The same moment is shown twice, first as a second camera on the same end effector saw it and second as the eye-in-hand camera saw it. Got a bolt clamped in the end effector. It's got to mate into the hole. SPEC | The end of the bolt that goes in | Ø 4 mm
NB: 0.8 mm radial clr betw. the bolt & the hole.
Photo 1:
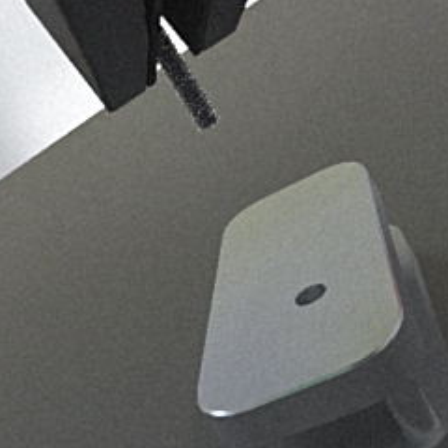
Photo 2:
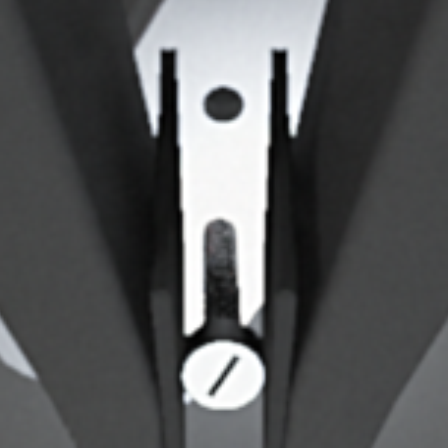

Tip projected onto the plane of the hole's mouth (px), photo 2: x=220, y=109
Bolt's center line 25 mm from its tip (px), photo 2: x=223, y=360
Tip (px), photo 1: x=209, y=124
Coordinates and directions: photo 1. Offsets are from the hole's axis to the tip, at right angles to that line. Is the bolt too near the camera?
No
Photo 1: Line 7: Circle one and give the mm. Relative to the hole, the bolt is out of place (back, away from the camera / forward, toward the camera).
Back, away from the camera, 0.7 mm
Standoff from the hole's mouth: 32.3 mm
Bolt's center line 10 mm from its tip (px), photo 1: x=175, y=69
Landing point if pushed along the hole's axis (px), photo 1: x=310, y=292
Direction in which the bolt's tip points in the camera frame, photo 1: [0.53, 0.82, 0.23]
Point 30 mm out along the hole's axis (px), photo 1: x=216, y=138
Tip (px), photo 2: x=219, y=232
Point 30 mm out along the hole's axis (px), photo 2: x=223, y=216
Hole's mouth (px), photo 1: x=310, y=294
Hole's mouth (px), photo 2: x=223, y=105
